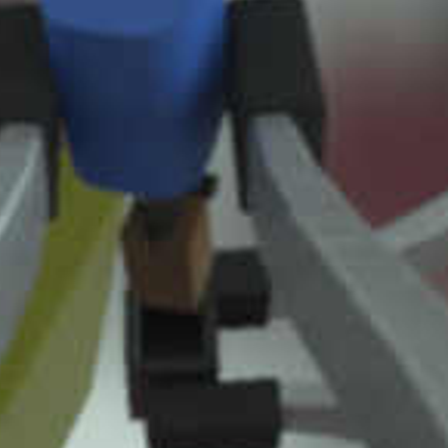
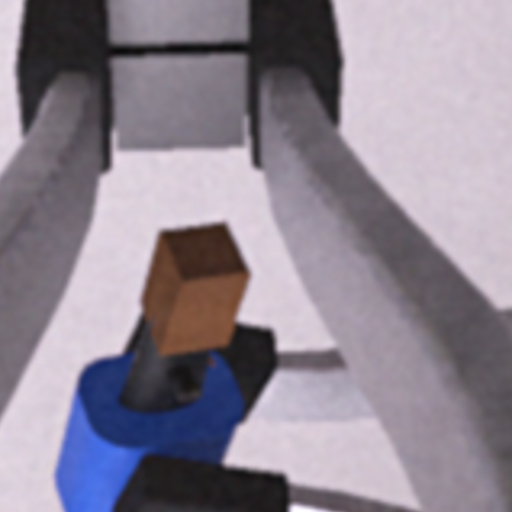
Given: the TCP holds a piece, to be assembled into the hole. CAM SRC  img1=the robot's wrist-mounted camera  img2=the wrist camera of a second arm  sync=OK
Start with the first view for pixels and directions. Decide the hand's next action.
Swing the piece's back end 4° right and 11° closer to the camera, pivoting on its tip. Twist it 18° counterclockwise, as seen from its back end. Shift the piece 2.5 mm farther from the camera. Then slide it straight in.

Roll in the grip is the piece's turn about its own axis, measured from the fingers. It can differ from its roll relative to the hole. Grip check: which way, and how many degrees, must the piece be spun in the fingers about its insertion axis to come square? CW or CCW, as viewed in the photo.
CCW 18°

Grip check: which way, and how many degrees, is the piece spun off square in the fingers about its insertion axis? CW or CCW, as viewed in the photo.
CW 18°

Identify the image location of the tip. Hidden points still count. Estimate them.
[172, 281]

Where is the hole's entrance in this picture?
[170, 328]

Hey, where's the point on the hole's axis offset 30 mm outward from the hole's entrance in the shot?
[170, 240]

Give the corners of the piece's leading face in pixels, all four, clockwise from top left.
[150, 252], [211, 262], [195, 312], [131, 300]

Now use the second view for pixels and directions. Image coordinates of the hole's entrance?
[180, 109]

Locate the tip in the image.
[205, 250]

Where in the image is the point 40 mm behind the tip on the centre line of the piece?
[150, 427]

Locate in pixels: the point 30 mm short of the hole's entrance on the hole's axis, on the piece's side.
[184, 291]

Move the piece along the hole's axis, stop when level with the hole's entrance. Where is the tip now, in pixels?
[204, 110]

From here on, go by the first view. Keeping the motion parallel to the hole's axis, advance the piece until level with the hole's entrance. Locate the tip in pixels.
[172, 344]
